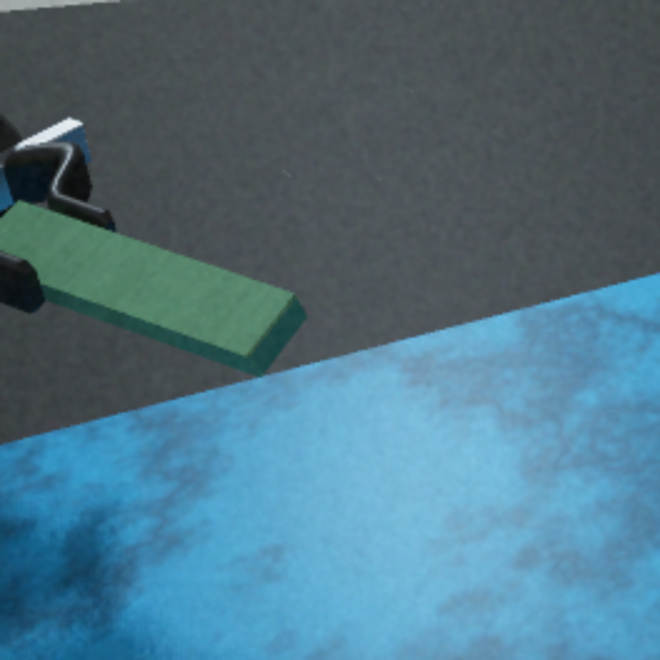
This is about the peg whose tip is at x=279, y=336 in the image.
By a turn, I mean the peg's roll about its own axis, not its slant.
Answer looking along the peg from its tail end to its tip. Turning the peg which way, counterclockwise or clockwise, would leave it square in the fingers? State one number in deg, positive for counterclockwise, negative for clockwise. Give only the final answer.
19

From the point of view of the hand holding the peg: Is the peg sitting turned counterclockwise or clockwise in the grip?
Clockwise

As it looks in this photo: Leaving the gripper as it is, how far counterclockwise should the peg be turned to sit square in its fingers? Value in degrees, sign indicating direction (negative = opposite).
-19

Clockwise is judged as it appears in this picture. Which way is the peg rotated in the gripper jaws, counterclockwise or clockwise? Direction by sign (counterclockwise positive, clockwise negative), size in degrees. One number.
19
